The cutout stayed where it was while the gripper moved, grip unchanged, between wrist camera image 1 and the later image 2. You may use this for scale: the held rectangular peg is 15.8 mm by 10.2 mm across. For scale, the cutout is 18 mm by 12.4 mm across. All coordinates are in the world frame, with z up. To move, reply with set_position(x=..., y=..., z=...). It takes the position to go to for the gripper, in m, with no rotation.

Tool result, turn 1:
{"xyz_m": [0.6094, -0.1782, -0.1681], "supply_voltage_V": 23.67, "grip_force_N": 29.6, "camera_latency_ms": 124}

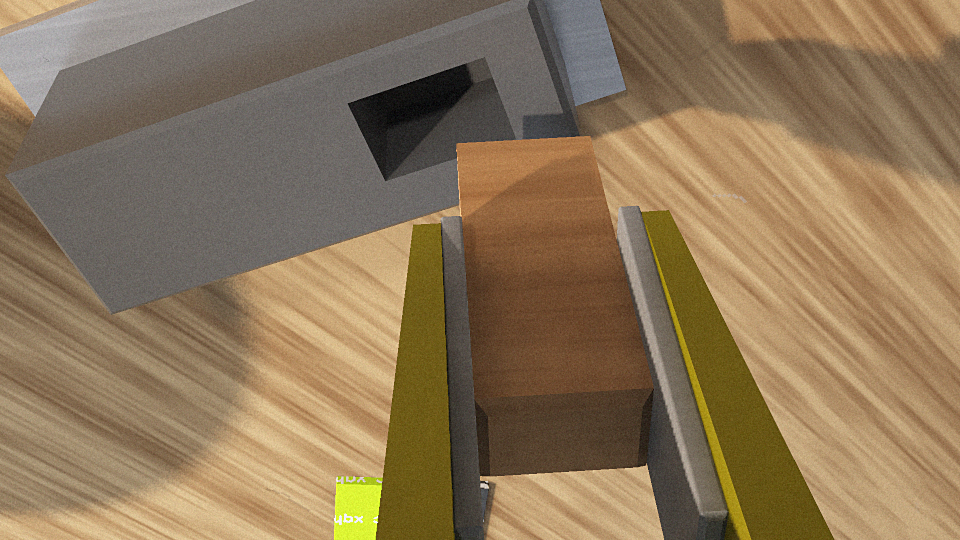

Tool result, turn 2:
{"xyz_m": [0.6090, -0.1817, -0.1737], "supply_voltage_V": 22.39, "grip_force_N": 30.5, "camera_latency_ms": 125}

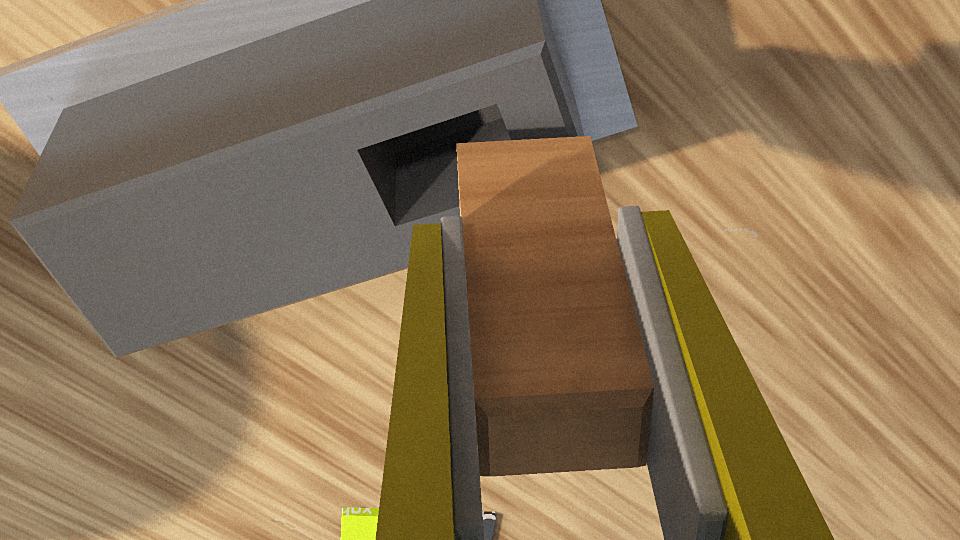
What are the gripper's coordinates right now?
[0.6090, -0.1817, -0.1737]
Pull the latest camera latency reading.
125 ms
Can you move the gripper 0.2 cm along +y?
set_position(x=0.6090, y=-0.1797, z=-0.1737)
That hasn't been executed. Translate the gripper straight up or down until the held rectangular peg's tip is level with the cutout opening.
set_position(x=0.6090, y=-0.1817, z=-0.1765)
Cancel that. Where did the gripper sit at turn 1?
[0.6094, -0.1782, -0.1681]
